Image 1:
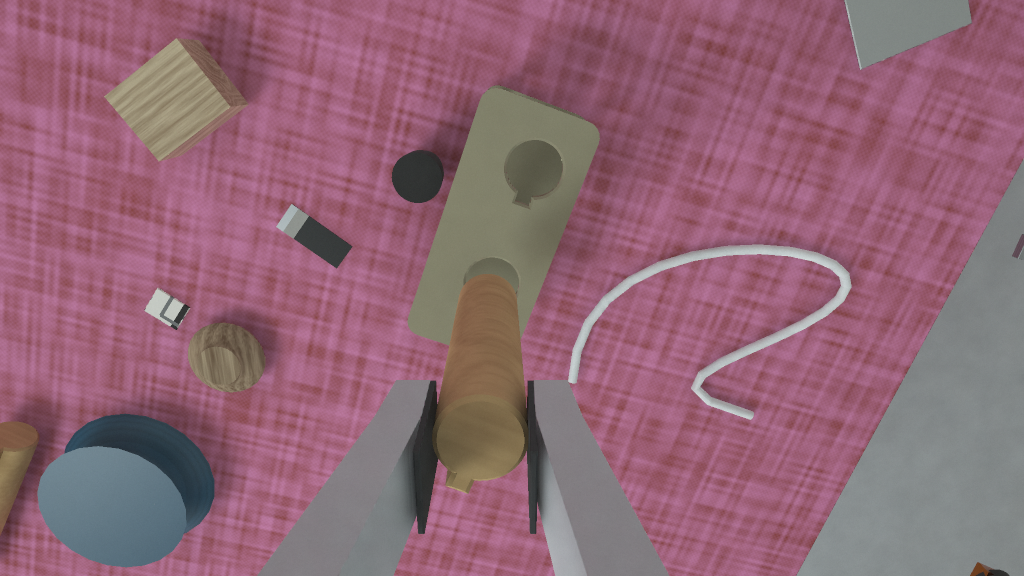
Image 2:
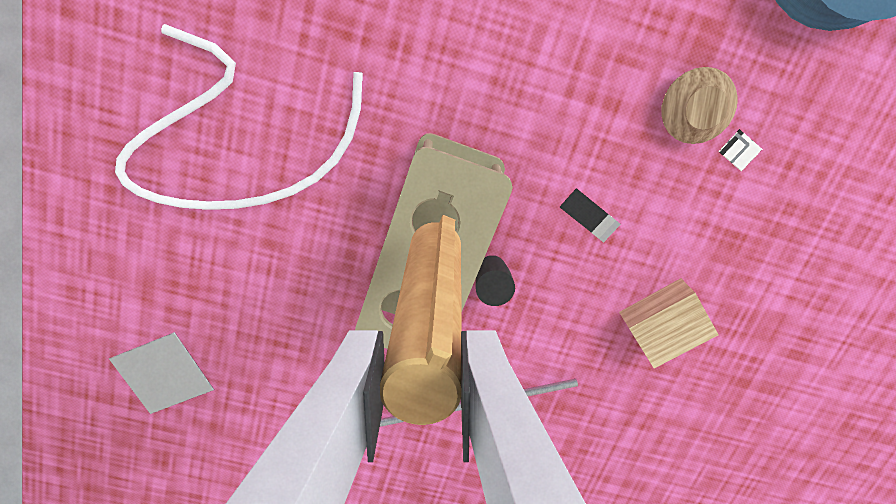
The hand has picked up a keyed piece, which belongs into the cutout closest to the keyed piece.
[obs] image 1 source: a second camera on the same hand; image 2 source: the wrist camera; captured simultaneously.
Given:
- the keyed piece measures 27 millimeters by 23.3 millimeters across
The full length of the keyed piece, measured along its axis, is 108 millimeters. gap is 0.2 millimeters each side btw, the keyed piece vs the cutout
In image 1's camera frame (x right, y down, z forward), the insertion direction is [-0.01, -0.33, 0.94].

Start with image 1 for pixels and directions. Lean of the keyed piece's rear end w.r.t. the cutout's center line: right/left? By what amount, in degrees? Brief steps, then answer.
Tip at (487, 300)
50 mm back along its center line: (485, 348)
If it were straight, that would be at (483, 354)
The difference has a component of 1.6 px right
At about 3.08 px/mm, that's 1.6 / 3.08 = 0.5 mm
Its rear end leans asin(0.5 / 50) = 1° that way, so its tip points left
Answer: Right, 1 degree
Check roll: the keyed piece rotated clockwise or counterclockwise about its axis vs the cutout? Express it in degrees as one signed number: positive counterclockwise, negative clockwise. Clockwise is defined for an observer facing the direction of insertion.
-3
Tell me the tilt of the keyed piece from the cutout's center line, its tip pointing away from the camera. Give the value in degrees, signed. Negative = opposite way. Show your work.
If it were straight, the keyed piece would be seen about 20° from end-on
It's seen about 18° from end-on
Its rear end leans 20 - 18 = 2° closer to the camera, so its tip points farther from the camera
Answer: +2
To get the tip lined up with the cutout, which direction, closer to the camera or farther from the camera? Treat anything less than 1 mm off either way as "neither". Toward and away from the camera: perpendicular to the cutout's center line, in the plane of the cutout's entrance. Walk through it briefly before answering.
Image 1: tip at (487, 300), cutout at (492, 283)
Image 2: tip at (435, 244), cutout at (435, 222)
Let g be the gap along the axis, d the offset away from image 1's camera, and s the offset to the right in image 1
s ≈ -1.4 mm
In image 1 it looks 6.9 mm out along the axis: 0.32 g + 0.95 d + 0.01 s = 6.9
In image 2 it looks 10.2 mm out along the axis: 0.31 g - 0.95 d + 0.01 s = 10.2
Solving: g = 27.2 mm, d = -1.9 mm
Answer: Farther
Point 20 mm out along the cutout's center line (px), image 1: (491, 299)
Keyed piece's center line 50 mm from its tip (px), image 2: (430, 296)
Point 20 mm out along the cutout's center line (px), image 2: (433, 236)
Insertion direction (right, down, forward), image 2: [0.01, -0.36, 0.93]
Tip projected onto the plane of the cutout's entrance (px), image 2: (437, 226)
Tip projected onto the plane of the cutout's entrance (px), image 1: (489, 279)
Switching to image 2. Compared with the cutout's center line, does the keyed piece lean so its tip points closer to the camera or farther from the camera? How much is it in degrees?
Closer, 2 degrees
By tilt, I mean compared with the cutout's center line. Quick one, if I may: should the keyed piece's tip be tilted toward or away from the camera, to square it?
Away
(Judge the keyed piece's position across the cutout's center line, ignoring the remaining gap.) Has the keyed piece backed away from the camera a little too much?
Yes
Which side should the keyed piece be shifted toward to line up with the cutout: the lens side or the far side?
the lens side
